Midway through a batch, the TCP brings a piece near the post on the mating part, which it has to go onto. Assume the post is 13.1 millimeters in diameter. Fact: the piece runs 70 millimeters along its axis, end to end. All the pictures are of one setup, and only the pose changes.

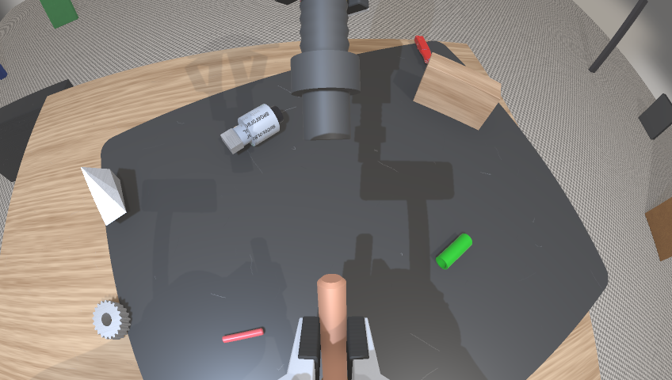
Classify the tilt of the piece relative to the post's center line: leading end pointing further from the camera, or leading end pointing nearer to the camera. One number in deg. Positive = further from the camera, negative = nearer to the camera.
0
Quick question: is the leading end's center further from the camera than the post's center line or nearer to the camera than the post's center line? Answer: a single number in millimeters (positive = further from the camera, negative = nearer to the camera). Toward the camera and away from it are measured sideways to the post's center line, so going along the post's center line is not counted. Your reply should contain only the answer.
0
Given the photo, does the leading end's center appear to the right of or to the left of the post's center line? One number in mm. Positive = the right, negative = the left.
0
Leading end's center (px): (327, 139)
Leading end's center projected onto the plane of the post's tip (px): (331, 278)

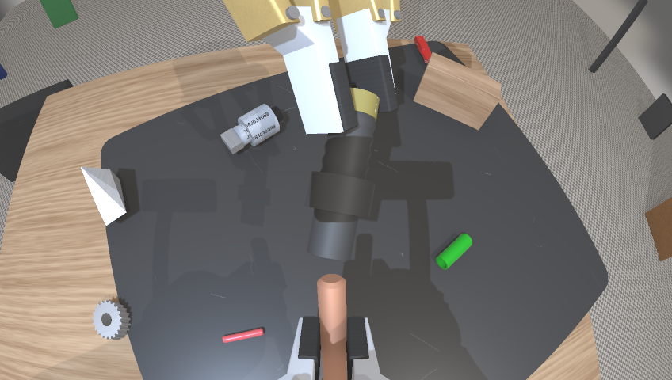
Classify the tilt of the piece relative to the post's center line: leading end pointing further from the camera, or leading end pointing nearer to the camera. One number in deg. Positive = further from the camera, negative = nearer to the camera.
-12
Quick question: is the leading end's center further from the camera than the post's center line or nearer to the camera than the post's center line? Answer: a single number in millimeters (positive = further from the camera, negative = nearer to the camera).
-3
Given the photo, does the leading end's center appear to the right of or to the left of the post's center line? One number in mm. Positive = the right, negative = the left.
-1
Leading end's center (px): (328, 254)
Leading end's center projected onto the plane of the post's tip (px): (329, 281)

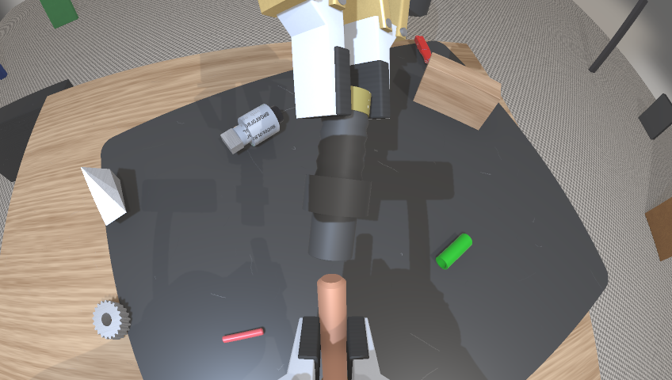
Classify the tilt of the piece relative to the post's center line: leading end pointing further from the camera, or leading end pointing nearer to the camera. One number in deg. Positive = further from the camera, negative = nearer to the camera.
-8
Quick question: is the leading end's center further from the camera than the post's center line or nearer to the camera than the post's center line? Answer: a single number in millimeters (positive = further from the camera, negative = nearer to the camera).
-2
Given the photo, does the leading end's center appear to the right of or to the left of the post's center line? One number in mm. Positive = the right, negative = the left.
0
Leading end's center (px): (329, 255)
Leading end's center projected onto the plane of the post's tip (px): (330, 279)

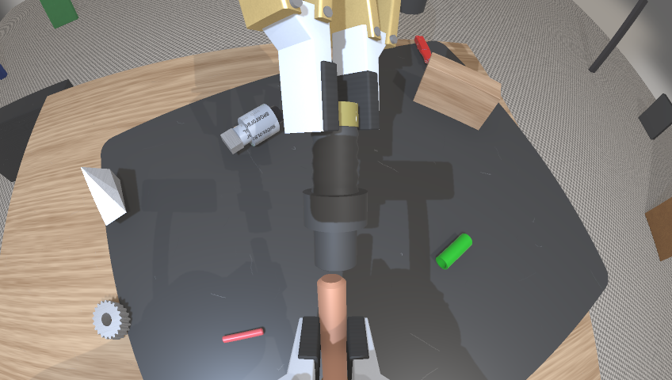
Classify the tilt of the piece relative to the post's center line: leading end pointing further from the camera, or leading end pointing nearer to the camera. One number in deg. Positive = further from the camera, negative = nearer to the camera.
-1
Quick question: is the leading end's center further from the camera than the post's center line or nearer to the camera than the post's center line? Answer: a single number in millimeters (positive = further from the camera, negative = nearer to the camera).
+4
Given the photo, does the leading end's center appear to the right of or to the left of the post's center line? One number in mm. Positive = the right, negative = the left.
+2
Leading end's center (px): (335, 263)
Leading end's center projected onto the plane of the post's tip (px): (335, 273)

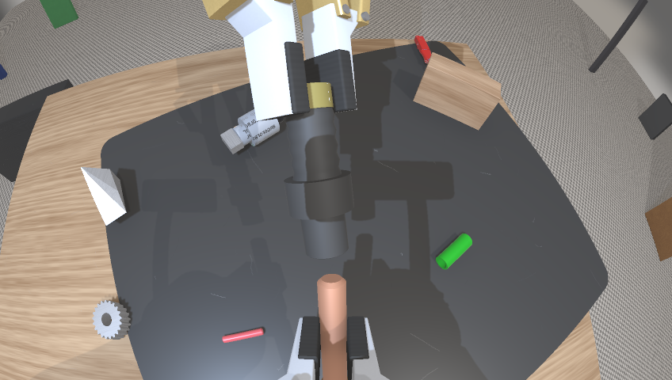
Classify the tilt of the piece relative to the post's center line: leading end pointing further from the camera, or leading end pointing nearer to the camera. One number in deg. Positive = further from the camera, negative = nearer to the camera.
+2
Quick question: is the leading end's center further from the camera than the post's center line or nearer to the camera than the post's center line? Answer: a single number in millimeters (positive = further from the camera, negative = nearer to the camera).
+2
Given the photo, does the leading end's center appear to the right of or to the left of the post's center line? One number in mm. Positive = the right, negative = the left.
-1
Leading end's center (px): (327, 250)
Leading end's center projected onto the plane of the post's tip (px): (328, 275)

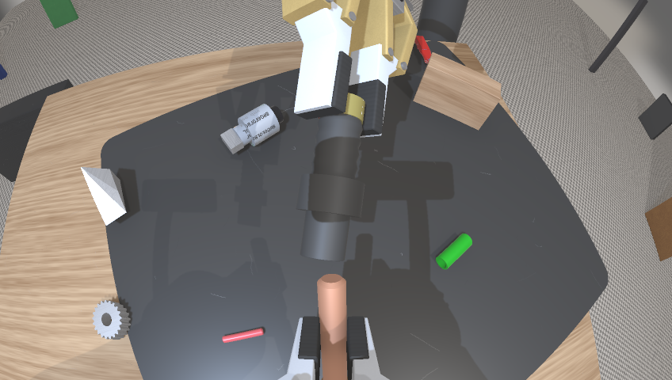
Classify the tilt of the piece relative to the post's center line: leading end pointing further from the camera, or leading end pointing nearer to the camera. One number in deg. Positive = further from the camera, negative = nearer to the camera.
-16
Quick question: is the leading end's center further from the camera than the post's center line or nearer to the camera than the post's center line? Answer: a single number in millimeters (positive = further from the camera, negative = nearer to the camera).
-3
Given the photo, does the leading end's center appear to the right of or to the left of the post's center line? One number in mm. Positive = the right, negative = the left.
-4
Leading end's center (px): (322, 257)
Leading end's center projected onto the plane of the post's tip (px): (323, 281)

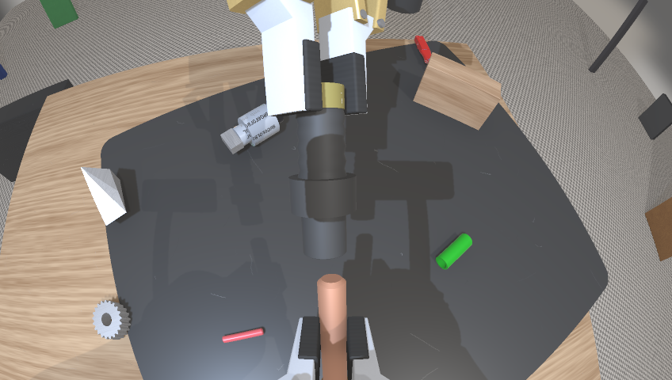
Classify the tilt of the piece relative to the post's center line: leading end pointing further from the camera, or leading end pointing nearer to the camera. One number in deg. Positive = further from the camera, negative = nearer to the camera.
0
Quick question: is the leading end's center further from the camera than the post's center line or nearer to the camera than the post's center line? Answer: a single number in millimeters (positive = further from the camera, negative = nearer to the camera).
+2
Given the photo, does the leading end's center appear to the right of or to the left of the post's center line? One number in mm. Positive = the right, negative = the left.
-2
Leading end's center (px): (324, 251)
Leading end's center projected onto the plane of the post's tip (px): (325, 276)

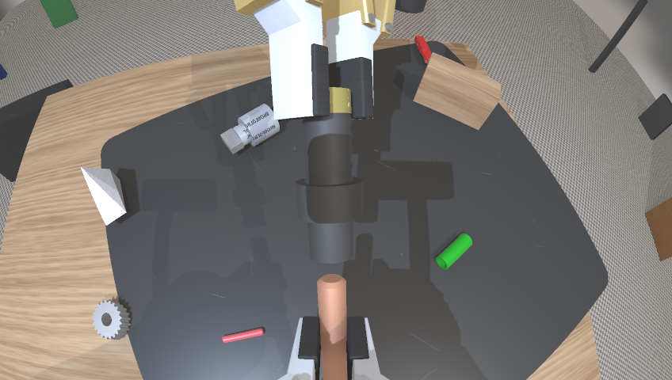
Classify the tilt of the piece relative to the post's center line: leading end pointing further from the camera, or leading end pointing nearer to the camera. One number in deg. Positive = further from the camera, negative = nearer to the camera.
0
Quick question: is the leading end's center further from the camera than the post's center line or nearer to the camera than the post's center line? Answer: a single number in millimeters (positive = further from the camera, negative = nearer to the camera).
+2
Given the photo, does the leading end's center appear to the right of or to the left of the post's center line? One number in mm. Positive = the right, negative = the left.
0
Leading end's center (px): (331, 255)
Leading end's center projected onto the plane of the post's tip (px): (332, 276)
